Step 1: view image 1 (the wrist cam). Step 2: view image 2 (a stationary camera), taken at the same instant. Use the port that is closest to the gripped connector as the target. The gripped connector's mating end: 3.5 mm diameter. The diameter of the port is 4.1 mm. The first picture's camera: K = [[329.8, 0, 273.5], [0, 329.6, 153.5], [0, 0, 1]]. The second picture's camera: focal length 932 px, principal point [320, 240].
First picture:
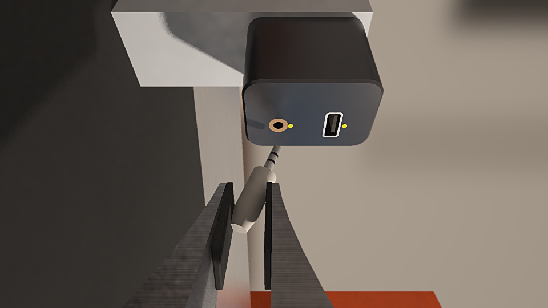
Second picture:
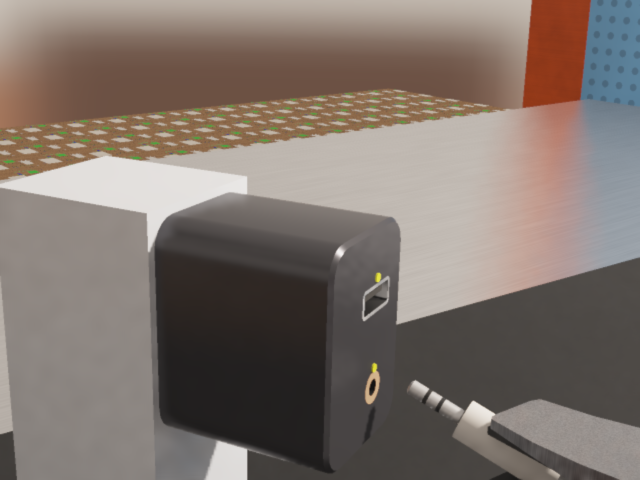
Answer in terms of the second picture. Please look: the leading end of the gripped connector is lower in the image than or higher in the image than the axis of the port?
higher
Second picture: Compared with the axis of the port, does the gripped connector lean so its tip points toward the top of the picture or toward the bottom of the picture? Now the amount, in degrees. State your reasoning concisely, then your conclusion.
Tip at [409, 385]
30 mm back along its center line: [526, 458]
If it were straight, that would be at [539, 416]
The difference has a component of 43.5 px toward the bottom of the picture
At about 4.65 px/mm, that's 43.5 / 4.65 = 9.4 mm
Its back end leans asin(9.4 / 30) = 18° that way, so its tip points toward the top of the picture
=> up, 18°
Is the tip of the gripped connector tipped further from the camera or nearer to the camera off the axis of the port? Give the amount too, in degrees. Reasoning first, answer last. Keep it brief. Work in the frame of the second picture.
If it were straight, the gripped connector would be seen about 71° from end-on
It's seen about 83° from end-on
Its back end leans 83 - 71 = 12° further from the camera, so its tip points nearer to the camera
=> nearer, 12°
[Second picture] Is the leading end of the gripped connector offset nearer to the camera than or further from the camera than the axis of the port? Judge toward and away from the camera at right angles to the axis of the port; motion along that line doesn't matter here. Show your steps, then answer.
The second picture: tip at [409, 385], port at [372, 387]
The first picture: tip at [278, 147], port at [278, 125]
Let g be the gap along the axis, d the offset away from the second picture's camera, and s the offset downward in the second picture
s ≈ -2.3 mm
In the second picture it looks 8.2 mm out along the axis: 0.94 g + 0.35 d = 8.2
In the first picture it looks -0.2 mm across the axis (right is positive): -0.48 d - 0.88 s = -0.2
Solving: g = 7.0 mm, d = 4.6 mm
=> further
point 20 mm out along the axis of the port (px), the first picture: [278, 165]
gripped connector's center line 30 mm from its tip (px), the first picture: [247, 209]
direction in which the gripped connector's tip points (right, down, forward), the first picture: [0.36, -0.74, 0.57]
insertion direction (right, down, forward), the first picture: [0.00, -0.78, 0.63]
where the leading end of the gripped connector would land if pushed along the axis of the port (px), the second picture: [381, 379]
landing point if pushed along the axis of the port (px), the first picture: [277, 134]
